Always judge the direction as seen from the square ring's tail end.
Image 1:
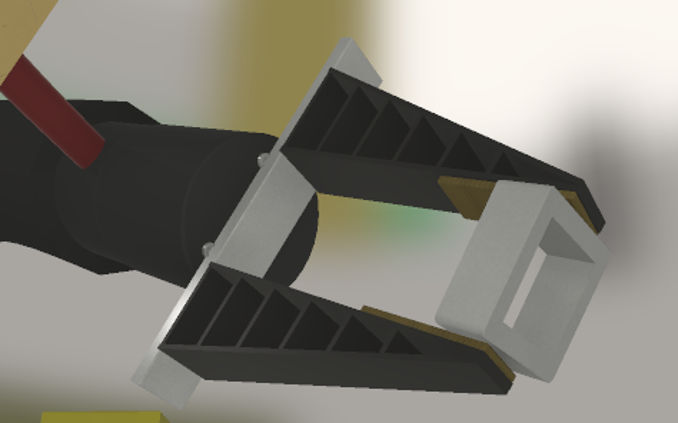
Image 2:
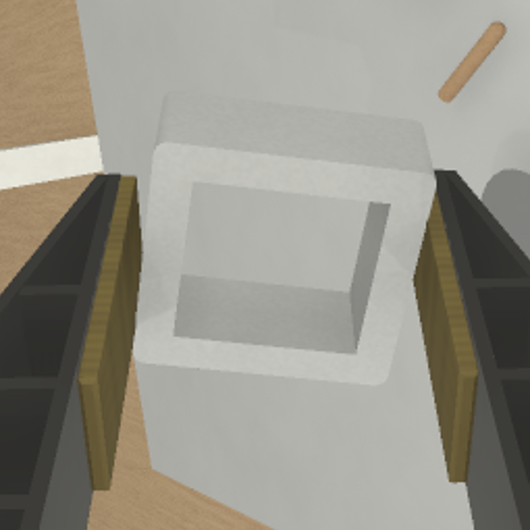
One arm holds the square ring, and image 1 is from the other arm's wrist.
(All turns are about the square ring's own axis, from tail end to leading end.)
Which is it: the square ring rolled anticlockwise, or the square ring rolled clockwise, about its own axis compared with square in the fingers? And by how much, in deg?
9° clockwise
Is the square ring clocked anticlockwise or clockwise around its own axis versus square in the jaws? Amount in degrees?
9° clockwise
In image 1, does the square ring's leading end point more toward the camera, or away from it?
Toward
